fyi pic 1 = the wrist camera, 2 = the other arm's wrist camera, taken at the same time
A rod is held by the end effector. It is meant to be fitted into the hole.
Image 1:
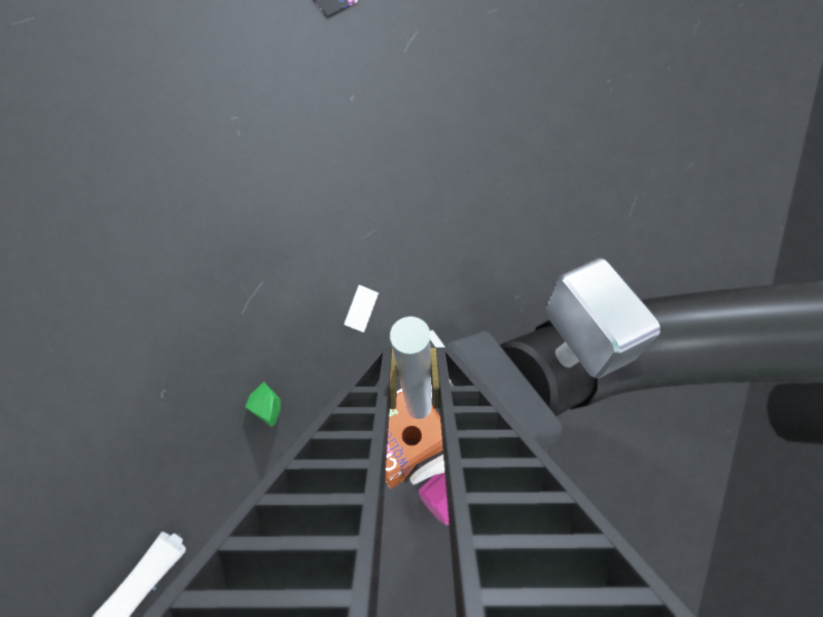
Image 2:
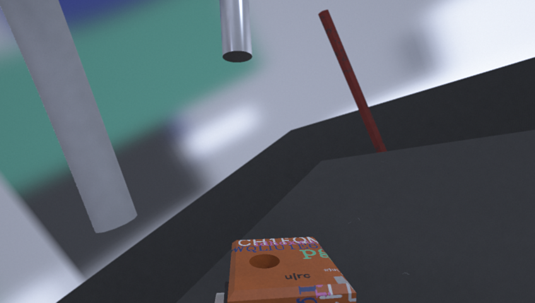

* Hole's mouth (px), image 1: (411, 435)
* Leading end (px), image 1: (418, 406)
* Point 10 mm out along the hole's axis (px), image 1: (411, 429)
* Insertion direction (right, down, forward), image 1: [0.01, 0.51, 0.86]
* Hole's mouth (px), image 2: (264, 260)
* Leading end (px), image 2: (237, 56)
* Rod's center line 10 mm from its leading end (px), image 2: (235, 25)
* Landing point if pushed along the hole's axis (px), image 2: (239, 260)
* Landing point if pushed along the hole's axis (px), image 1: (418, 451)

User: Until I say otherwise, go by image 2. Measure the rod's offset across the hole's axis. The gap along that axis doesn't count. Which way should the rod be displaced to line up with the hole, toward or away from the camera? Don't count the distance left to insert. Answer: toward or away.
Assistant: toward

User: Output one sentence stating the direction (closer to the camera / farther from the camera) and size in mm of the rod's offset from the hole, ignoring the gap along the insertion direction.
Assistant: The rod is 1.0 mm farther from the camera.

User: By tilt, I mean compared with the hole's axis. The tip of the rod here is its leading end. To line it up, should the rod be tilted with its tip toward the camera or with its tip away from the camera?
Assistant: Tilt it 3.9° with its tip away from the camera.

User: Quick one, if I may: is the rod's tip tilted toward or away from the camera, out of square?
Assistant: Toward

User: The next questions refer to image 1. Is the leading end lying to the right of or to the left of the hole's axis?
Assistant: Right

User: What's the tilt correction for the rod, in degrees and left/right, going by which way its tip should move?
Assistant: 2.0° left

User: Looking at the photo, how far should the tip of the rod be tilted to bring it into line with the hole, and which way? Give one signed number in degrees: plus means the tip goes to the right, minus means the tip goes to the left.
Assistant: -2.0°
